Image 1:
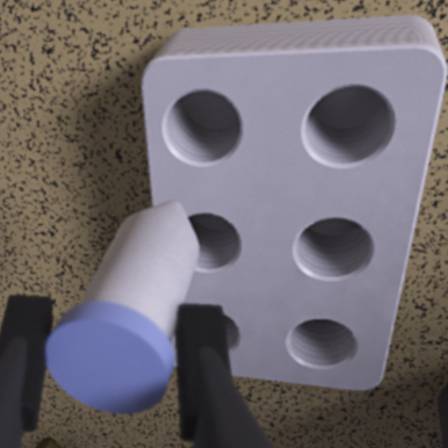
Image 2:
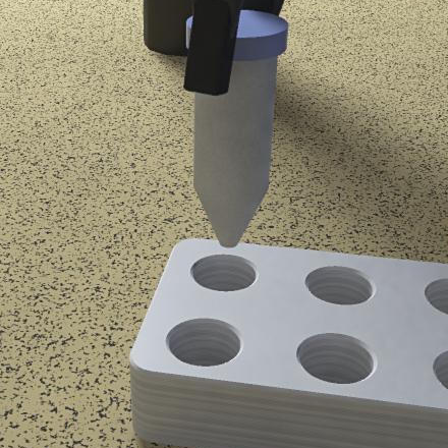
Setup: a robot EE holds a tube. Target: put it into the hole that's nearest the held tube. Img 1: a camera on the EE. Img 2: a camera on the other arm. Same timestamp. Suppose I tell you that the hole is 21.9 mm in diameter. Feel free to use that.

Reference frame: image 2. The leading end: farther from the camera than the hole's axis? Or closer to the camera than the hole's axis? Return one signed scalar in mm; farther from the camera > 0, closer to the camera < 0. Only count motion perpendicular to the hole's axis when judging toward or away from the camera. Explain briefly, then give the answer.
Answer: Image 2: leading end at (228, 243), hole at (204, 341)
Image 1: leading end at (173, 208), hole at (201, 129)
Let g be the gap along the axis, d the offset away from image 2's camera, and s the offset to the right in image 2
s ≈ 6.0 mm
In image 2 it looks 27.0 mm out along the axis: 0.79 g + 0.61 d - 0.01 s = 27.0
In image 1 it looks 1.5 mm across the axis (right is positive): 0.84 d + 0.54 s = 1.5
Solving: g = 35.9 mm, d = -2.1 mm
Answer: -2.1

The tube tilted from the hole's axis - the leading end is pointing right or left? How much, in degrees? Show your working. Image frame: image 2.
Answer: Leading end at (228, 243)
50 mm back along its center line: (235, 63)
If it were straight, that would be at (235, 63)
The difference has a component of 0.0 px left
At about 4.19 px/mm, that's 0.0 / 4.19 = 0.0 mm
Its tail end leans asin(0.0 / 50) = 0° that way
Answer: 0°

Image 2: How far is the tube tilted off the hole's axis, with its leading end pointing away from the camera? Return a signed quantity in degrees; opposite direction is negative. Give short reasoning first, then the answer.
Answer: If it were straight, the tube would be seen about 60° from end-on
It's seen about 60° from end-on
Its tail end leans 60 - 60 = 0°
Answer: 0
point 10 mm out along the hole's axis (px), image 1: (195, 143)
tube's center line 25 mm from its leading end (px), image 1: (149, 264)
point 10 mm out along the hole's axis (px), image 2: (205, 314)
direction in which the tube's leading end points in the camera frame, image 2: [-0.01, 0.83, 0.55]
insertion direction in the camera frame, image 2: [-0.01, 0.83, 0.55]
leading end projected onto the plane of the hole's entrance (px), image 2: (224, 346)
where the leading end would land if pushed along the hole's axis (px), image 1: (198, 149)
